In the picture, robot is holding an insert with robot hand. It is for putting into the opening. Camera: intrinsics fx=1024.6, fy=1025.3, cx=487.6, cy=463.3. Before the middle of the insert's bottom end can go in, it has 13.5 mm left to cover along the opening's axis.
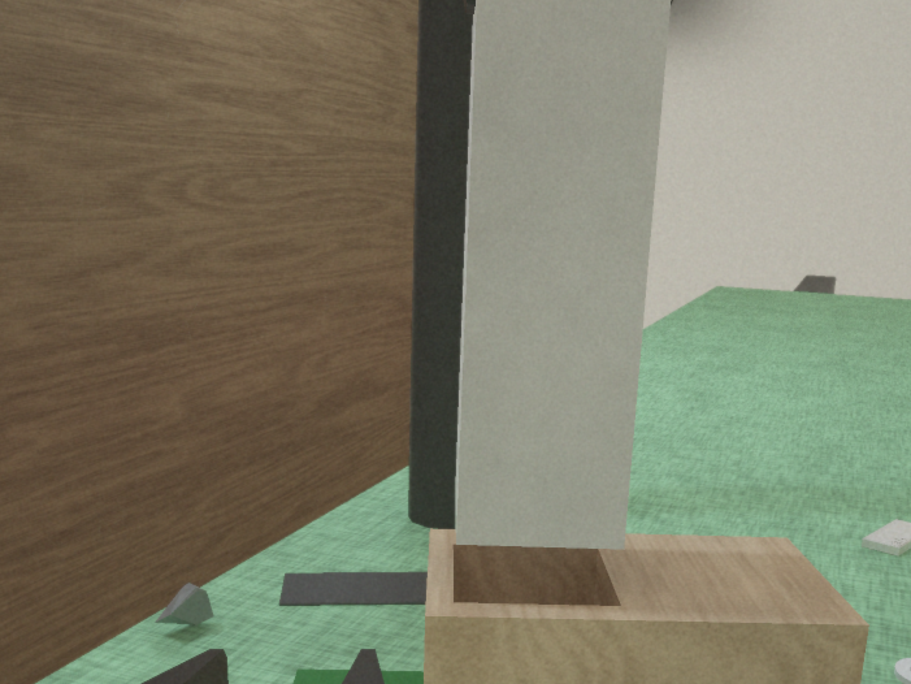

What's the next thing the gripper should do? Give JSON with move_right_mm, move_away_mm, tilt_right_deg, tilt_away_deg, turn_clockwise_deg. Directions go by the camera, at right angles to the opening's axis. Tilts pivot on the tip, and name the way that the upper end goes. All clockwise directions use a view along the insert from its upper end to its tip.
{"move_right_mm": 0.1, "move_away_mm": 0.0, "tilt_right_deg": 0, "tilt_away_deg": 0, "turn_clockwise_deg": 0}
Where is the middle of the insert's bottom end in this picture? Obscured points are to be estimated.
(533, 519)
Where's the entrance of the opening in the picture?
(531, 573)
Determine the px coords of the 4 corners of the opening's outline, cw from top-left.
(453, 544), (597, 547), (621, 606), (453, 602)
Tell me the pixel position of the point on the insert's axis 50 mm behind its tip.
(546, 307)
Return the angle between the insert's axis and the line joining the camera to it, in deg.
71°
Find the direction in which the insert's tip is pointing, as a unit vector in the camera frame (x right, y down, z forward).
[-0.04, 0.96, 0.27]
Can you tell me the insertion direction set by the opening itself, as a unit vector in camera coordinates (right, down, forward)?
[-0.04, 0.96, 0.27]
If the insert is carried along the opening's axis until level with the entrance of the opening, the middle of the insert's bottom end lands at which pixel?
(530, 573)
